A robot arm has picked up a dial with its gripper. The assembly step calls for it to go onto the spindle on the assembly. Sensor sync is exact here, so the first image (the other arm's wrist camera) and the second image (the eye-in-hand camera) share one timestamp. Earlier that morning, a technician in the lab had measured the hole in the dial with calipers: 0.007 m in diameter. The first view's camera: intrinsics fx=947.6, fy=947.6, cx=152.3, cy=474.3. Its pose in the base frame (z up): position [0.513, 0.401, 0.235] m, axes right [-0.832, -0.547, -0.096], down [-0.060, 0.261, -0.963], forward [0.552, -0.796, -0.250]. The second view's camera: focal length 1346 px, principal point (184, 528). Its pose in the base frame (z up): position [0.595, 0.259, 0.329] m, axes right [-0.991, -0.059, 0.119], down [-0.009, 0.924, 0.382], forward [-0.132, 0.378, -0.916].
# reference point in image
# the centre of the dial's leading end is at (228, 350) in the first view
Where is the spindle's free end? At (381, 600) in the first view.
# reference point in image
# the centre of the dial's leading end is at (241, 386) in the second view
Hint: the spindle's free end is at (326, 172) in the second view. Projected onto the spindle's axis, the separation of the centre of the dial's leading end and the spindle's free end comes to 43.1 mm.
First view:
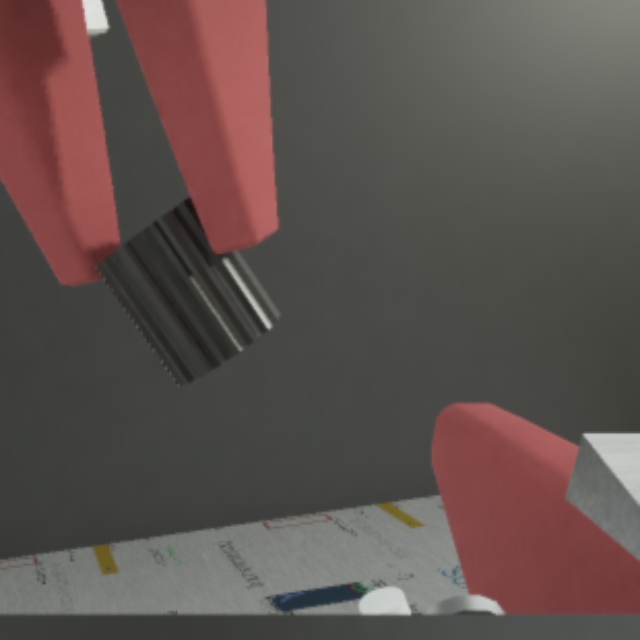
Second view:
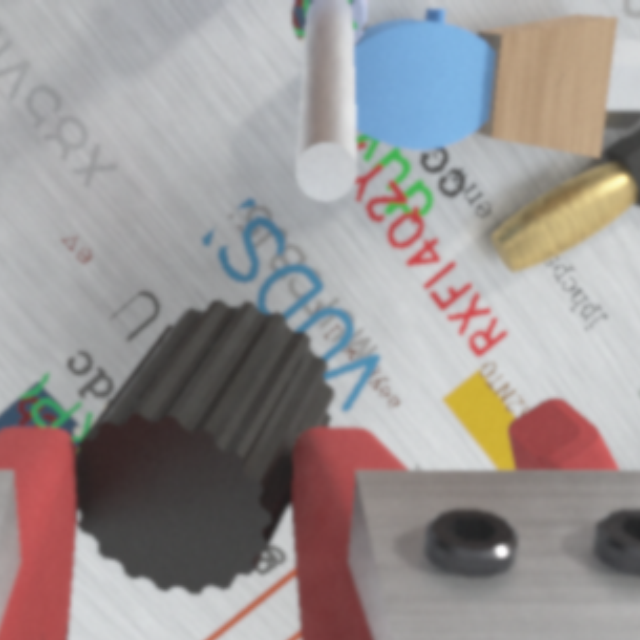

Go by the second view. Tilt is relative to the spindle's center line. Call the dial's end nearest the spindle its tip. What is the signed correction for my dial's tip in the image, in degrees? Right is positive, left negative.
-14°

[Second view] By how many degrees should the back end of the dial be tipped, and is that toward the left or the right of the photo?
14°, toward the right.

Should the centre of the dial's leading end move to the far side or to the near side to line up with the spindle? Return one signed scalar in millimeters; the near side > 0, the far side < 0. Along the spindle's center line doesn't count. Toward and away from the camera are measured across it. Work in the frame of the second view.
+3
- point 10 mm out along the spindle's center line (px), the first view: (359, 542)
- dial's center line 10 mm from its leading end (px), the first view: (185, 287)
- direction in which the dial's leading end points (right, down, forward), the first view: [0.57, 0.80, 0.19]
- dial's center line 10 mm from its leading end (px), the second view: (204, 446)
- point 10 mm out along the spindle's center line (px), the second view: (325, 208)
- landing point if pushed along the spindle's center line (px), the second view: (264, 192)
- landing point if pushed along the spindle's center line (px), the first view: (333, 614)

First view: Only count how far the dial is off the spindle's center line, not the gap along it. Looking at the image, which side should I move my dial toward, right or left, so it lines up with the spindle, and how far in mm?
Right, 7 mm

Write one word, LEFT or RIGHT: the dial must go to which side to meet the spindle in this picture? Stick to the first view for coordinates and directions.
RIGHT
